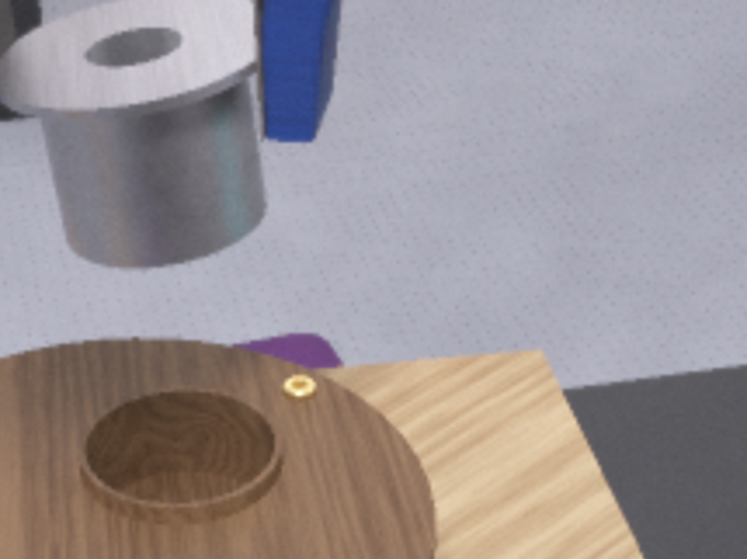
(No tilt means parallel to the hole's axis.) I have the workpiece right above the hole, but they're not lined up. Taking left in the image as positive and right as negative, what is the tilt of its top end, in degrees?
6°
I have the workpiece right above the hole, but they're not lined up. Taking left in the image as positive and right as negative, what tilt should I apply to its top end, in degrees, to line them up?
-6°
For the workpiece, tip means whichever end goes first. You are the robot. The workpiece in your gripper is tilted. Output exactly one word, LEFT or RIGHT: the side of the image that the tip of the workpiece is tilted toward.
RIGHT
